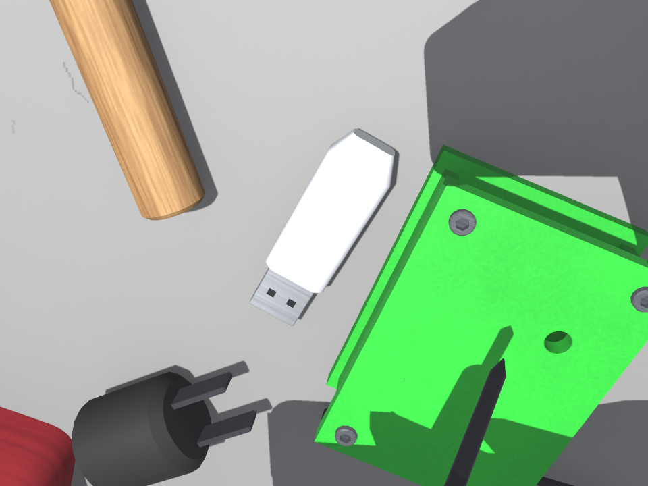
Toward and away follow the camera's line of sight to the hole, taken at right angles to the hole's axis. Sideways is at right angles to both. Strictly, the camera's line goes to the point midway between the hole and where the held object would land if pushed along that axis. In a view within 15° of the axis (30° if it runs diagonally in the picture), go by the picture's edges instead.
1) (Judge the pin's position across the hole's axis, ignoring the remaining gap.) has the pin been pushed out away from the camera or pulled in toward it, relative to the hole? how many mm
pulled in toward the camera, 13 mm
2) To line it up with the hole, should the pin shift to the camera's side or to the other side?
the other side
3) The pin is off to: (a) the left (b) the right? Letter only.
a
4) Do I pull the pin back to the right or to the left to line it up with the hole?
right
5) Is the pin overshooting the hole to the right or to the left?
left
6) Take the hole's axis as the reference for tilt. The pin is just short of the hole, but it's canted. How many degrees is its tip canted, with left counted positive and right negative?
-20°
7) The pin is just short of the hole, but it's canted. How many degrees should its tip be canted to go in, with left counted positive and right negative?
+20°
